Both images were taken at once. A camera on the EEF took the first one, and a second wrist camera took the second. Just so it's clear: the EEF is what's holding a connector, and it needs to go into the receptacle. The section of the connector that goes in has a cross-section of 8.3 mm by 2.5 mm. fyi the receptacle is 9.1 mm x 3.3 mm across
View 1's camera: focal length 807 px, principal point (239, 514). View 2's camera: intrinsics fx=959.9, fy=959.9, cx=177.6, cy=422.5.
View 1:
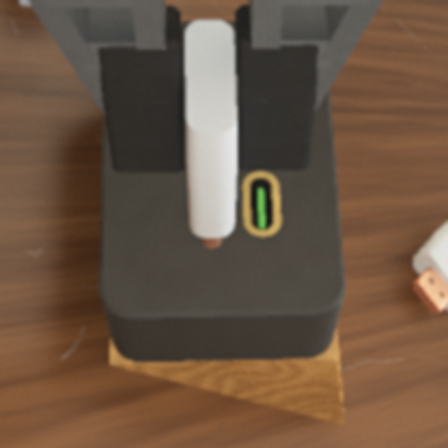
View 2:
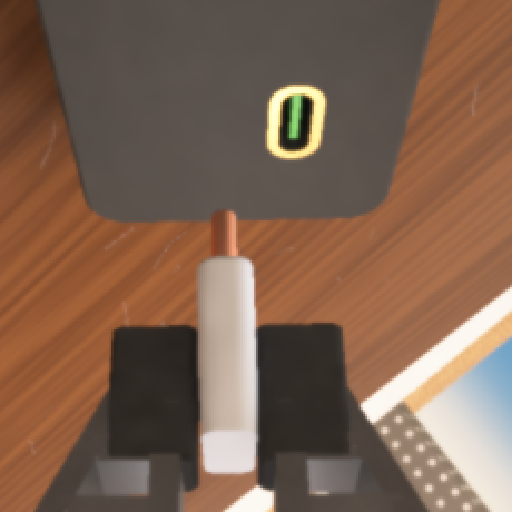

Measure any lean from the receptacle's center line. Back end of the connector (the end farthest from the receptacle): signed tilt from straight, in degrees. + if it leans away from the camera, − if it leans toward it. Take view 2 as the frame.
2°
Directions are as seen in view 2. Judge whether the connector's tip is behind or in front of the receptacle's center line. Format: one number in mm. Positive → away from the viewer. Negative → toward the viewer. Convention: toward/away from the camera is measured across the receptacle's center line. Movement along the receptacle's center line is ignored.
7.8
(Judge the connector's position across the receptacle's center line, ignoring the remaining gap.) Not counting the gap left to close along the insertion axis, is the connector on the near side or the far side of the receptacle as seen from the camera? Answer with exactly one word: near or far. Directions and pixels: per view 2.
far
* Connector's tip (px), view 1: (211, 222)
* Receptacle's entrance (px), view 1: (261, 203)
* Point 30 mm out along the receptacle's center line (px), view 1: (272, 20)
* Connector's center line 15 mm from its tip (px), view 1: (210, 141)
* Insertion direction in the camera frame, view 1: [-0.01, 0.29, 0.96]
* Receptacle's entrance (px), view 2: (295, 123)
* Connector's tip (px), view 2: (223, 229)
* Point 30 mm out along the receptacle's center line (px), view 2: (306, 404)
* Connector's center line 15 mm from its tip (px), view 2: (226, 361)
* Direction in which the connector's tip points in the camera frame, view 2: [-0.01, -0.95, 0.32]
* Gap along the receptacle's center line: 6.9 mm
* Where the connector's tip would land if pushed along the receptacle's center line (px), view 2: (223, 173)
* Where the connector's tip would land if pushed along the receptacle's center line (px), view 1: (212, 253)
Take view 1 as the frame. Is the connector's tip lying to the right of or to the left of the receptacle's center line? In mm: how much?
Left, 6.9 mm
